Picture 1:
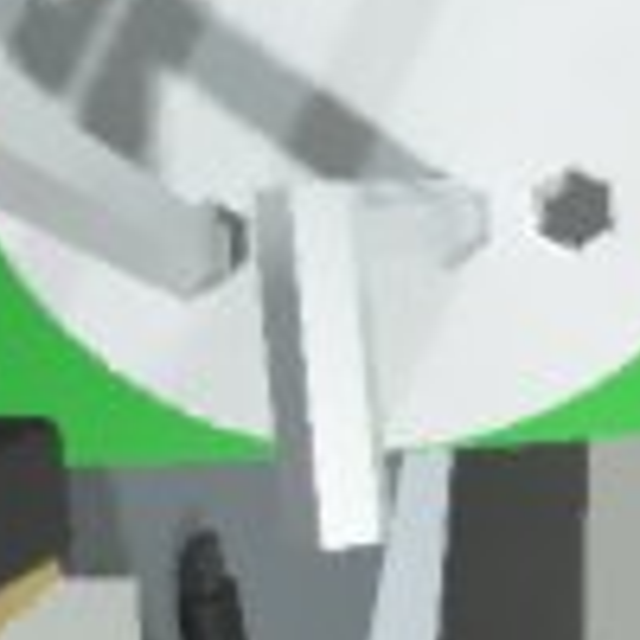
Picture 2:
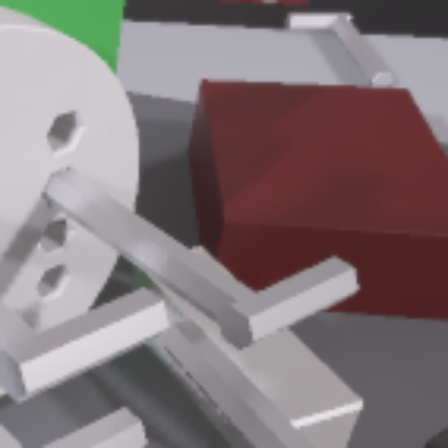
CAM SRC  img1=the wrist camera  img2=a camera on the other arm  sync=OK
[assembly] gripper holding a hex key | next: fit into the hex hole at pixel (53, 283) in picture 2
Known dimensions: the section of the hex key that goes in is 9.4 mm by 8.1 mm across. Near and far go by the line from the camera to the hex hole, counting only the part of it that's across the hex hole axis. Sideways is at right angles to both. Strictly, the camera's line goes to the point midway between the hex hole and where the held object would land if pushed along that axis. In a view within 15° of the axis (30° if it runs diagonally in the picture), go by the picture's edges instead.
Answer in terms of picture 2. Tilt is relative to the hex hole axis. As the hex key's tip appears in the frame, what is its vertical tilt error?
Tip tilted up

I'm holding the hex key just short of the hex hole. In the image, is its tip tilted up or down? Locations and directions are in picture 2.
Up

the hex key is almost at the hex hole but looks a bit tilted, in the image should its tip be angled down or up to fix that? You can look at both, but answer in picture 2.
its tip should be angled down.

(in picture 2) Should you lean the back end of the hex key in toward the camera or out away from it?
away

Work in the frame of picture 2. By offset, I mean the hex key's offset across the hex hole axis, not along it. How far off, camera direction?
8.4 mm too close to the camera.

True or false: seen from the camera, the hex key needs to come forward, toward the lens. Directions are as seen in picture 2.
False

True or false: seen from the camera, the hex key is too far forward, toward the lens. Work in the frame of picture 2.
True

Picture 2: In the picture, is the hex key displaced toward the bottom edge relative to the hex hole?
No

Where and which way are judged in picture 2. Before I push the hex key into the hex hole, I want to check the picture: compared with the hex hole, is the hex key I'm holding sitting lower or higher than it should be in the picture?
higher
